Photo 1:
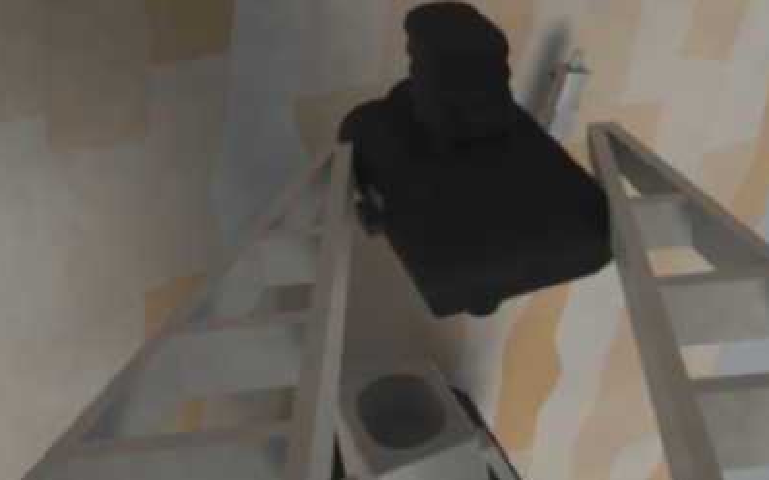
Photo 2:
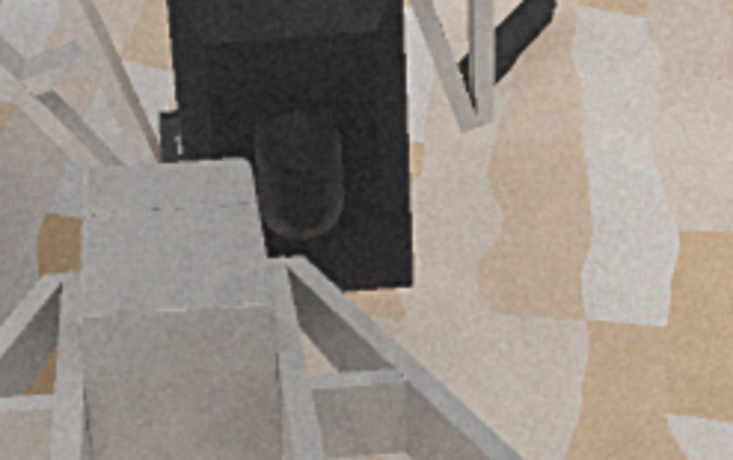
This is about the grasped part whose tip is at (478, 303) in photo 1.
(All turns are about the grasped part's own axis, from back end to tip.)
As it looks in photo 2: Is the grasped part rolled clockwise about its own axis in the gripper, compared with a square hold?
Yes
